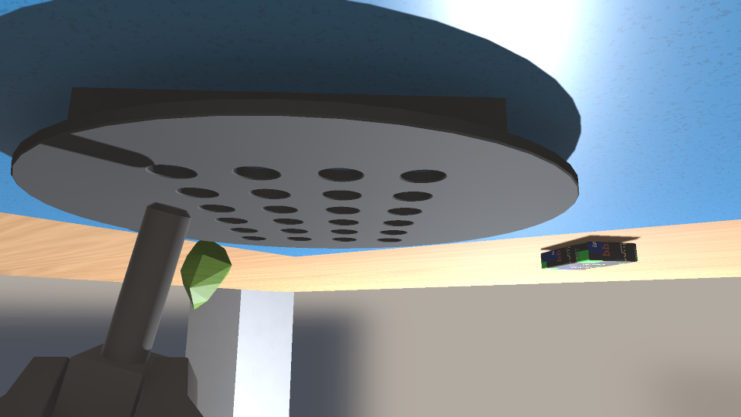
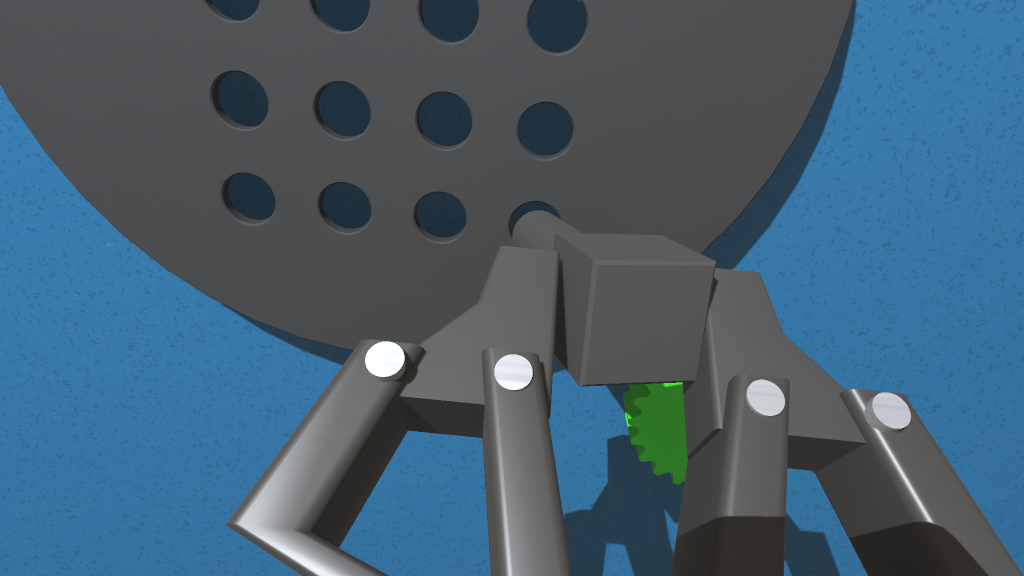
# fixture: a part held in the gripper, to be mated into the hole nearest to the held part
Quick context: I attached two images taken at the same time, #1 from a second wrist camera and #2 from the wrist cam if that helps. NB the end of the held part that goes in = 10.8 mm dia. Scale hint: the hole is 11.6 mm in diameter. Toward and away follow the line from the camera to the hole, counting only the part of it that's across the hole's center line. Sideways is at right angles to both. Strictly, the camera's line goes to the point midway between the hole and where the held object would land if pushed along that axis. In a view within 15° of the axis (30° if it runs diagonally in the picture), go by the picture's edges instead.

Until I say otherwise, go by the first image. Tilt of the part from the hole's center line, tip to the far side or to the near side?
Near side

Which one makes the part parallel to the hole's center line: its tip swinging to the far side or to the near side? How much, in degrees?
14 degrees to the far side

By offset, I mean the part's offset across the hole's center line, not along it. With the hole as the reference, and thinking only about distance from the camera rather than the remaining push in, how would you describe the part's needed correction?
Closer to the camera
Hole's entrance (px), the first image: x=171, y=172
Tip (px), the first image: x=171, y=206
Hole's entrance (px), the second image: x=535, y=227
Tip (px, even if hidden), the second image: x=535, y=234
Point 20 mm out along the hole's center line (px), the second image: x=534, y=262
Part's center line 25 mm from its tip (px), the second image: x=574, y=265
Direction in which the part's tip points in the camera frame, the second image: [-0.24, -0.28, 0.93]
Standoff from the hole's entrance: 9 mm
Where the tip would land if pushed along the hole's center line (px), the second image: x=535, y=220
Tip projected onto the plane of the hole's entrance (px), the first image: x=174, y=173
